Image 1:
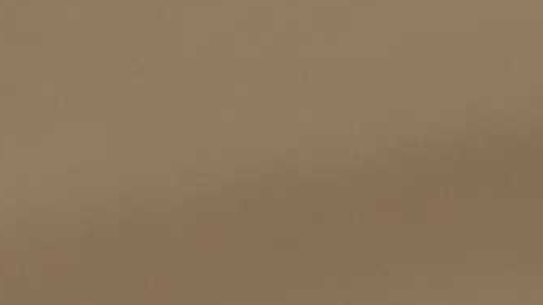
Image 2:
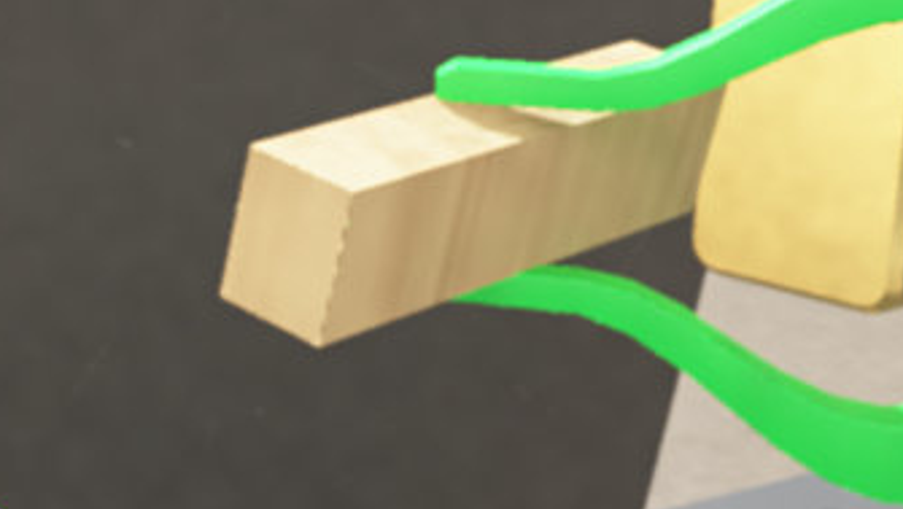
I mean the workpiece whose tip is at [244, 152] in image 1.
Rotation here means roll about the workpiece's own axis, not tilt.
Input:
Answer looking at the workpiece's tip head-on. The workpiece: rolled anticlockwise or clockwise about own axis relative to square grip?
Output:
Clockwise

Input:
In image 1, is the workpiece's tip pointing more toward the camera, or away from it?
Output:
Away

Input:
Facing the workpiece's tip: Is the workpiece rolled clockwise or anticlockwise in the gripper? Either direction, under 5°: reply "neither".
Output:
Clockwise

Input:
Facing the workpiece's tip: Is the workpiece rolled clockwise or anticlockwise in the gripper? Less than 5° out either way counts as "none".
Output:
Clockwise

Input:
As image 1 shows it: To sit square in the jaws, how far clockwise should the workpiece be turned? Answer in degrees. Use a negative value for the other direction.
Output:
10
